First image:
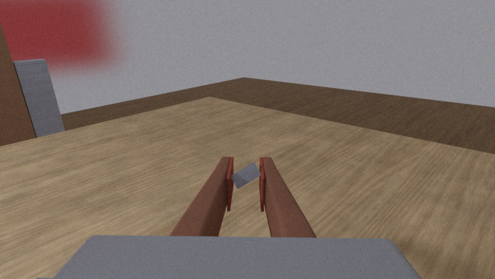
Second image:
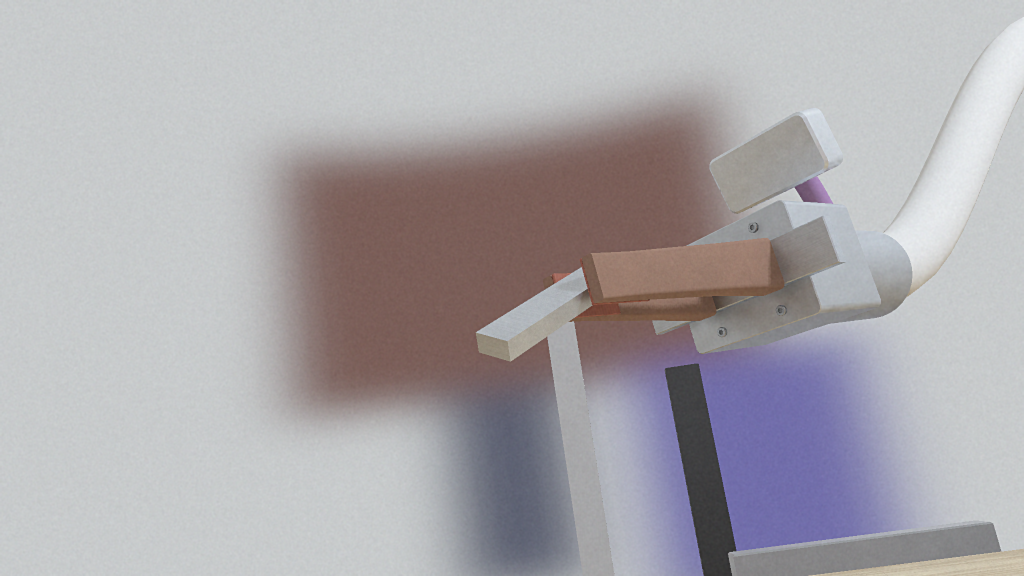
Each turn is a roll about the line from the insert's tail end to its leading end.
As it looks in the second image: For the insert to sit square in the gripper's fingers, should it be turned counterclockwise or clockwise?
Counterclockwise
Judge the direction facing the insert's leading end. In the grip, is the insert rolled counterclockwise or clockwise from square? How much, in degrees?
31° clockwise
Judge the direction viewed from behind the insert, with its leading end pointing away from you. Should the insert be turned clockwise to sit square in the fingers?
Yes
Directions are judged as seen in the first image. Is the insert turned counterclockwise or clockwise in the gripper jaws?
Counterclockwise
